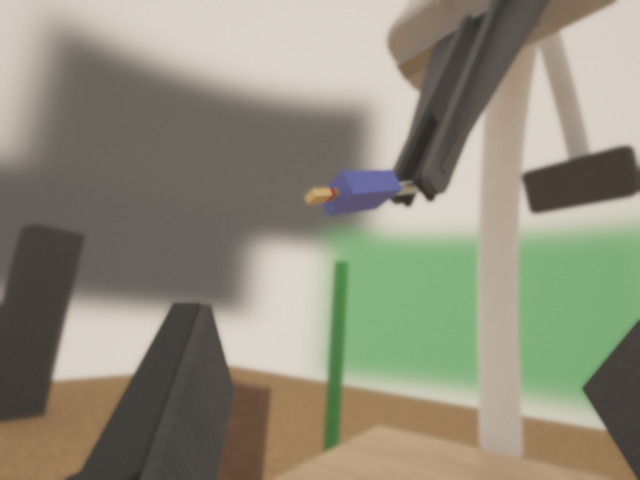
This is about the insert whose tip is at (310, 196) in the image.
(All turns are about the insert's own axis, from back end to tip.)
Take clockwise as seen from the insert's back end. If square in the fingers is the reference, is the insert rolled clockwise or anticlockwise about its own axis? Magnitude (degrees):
18.5° clockwise
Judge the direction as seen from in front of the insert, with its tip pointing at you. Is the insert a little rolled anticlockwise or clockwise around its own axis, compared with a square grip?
Anticlockwise
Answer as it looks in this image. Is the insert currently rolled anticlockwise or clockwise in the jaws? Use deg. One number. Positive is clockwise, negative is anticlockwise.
-18.5
